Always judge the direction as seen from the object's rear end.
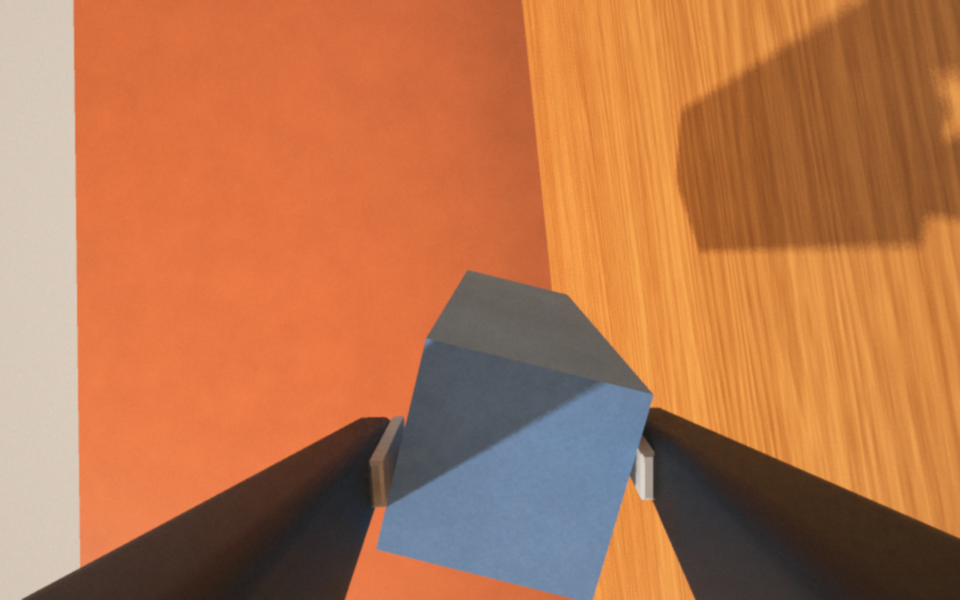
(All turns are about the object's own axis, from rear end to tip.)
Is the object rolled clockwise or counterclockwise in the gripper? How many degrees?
clockwise, 17°
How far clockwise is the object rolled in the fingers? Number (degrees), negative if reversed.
17
